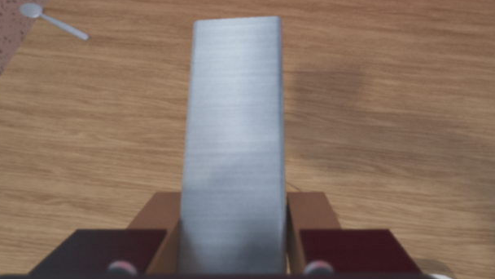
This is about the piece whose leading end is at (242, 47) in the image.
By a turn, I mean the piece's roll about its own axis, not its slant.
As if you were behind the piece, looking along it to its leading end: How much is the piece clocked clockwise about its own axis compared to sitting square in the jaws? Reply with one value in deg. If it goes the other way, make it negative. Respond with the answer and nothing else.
-4

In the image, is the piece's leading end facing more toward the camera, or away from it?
Away

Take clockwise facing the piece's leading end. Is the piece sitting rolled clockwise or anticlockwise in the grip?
Clockwise
